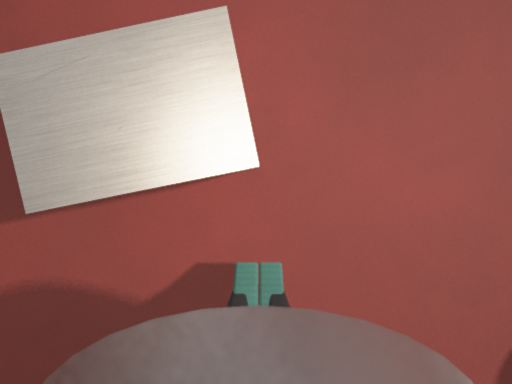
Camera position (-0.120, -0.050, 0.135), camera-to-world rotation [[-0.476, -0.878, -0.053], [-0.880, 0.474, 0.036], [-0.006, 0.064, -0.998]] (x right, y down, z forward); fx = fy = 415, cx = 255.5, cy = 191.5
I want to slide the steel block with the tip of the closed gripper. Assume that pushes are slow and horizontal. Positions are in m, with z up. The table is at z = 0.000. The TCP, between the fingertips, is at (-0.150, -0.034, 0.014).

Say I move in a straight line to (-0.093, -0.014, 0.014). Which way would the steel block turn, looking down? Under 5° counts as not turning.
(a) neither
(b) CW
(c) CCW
b

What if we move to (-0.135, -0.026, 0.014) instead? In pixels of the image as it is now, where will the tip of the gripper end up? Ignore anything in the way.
(213, 250)

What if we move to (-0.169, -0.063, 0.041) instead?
(413, 327)

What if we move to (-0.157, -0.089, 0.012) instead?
(434, 211)
